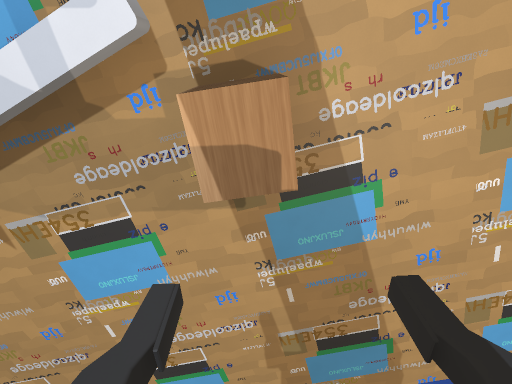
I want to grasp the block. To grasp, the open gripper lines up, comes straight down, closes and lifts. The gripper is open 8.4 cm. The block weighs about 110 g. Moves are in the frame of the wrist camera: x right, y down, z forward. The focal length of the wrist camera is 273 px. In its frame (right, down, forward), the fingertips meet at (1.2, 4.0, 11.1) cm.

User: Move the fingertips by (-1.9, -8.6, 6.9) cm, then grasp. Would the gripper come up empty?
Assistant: No

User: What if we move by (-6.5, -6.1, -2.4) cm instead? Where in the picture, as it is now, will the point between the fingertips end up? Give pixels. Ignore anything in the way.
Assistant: (89, 124)

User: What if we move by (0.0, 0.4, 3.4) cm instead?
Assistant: (278, 274)

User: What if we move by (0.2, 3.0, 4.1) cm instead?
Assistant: (281, 317)

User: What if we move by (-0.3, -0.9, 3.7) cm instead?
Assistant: (272, 247)

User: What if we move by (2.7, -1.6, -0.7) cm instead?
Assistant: (358, 253)

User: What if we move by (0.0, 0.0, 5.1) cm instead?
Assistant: (276, 258)

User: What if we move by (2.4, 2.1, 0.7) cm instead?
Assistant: (340, 333)

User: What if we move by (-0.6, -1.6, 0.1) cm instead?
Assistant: (269, 250)
